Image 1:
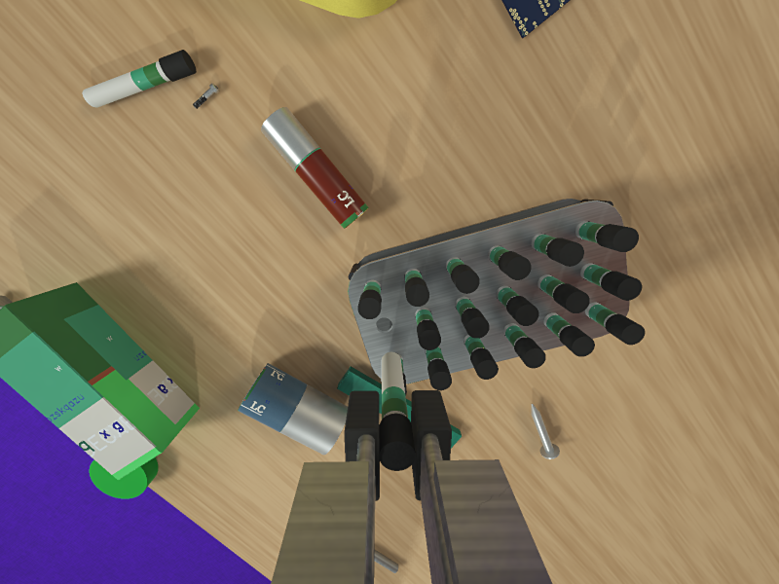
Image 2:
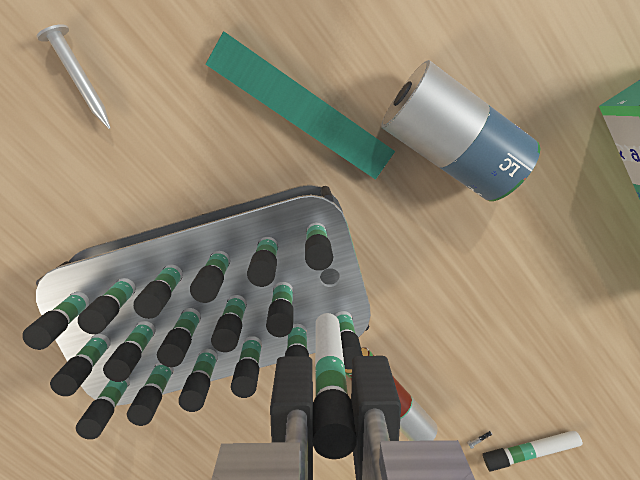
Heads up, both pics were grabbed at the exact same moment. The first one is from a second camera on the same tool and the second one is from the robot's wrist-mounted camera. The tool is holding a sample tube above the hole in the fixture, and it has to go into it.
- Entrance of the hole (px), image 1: [384, 325]
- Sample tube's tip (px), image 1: [391, 359]
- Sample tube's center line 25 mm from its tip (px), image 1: [393, 392]
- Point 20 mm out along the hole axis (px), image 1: [383, 340]
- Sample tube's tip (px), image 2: [327, 322]
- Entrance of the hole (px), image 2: [330, 277]
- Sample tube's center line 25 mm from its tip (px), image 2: [329, 362]
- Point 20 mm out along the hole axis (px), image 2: [333, 296]
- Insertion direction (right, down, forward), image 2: [-0.04, -0.30, 0.95]
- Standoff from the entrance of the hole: 40.8 mm
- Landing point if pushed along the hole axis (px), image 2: [322, 279]
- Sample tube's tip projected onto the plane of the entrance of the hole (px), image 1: [390, 324]
